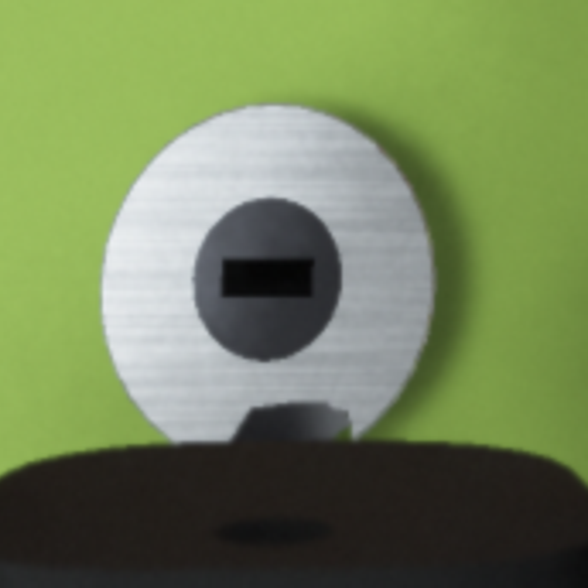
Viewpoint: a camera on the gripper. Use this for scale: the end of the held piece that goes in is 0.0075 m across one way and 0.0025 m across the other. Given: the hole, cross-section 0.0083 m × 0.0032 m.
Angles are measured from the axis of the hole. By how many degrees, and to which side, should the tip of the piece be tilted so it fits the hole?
2.0° to the right
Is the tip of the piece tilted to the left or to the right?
The tip is tilted to the left.
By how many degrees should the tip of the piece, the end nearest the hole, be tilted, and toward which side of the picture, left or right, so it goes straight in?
2.0° to the right
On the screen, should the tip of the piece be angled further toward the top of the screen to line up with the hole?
Yes
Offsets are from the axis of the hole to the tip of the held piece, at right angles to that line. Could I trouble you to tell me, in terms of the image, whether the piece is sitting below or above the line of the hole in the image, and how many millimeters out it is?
Below, 7 mm
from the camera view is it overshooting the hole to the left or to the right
to the right
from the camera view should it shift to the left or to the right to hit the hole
to the left
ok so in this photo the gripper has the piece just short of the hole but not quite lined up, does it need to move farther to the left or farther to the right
farther to the left
